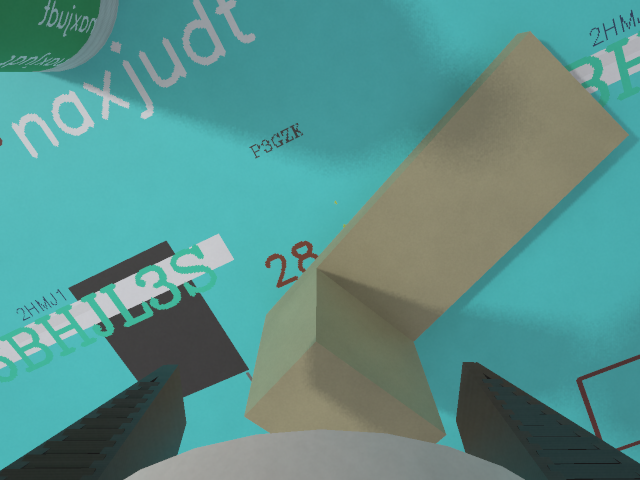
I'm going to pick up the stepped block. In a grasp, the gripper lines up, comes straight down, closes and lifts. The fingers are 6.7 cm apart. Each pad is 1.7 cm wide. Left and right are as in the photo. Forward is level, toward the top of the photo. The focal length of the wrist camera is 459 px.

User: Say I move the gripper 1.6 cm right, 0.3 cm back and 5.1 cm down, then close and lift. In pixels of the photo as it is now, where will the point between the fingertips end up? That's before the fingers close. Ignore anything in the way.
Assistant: (365, 304)

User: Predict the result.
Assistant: A finger catches its edge, and pushes it aside.
